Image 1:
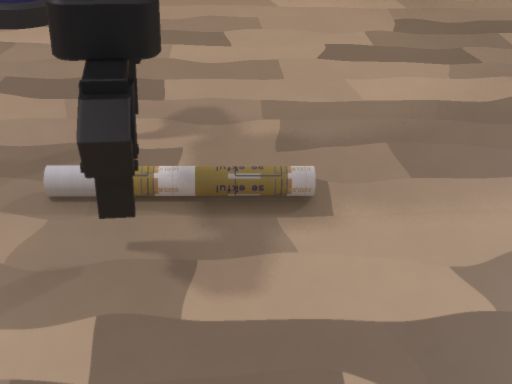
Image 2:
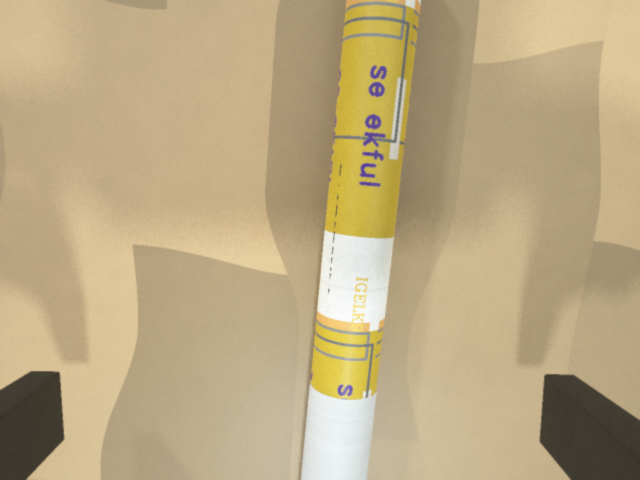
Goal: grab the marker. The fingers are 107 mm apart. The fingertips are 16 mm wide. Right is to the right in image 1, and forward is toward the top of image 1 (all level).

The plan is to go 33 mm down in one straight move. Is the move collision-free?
No.
